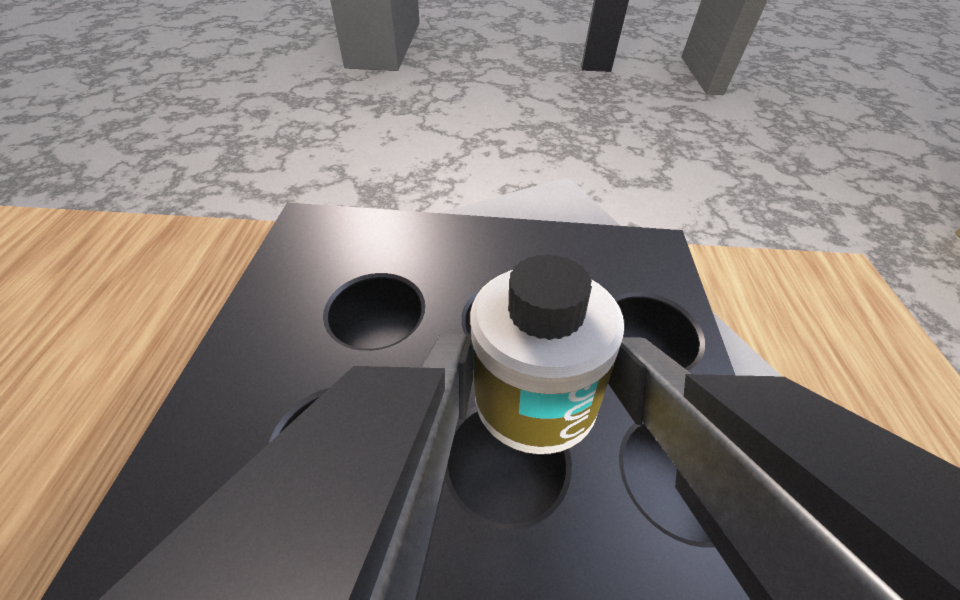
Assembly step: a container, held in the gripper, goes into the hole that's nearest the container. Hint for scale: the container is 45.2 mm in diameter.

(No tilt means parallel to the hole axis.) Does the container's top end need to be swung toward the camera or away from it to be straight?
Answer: The top end needs to be swung toward the camera.
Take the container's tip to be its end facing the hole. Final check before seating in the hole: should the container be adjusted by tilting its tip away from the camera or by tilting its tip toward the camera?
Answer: It should be adjusted by tilting its tip 4° away from the camera.
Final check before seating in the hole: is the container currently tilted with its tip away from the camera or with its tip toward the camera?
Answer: It is tilted with its tip 4° toward the camera.
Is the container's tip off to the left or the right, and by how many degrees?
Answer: The right, 4°
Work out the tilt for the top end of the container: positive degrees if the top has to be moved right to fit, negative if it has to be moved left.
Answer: +4°
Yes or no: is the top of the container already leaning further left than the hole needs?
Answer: yes
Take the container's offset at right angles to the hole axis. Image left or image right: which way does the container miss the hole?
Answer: Image right
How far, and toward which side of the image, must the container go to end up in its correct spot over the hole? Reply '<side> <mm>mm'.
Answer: left 5mm
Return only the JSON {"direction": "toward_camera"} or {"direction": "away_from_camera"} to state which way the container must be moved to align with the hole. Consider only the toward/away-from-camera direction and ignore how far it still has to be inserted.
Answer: {"direction": "toward_camera"}
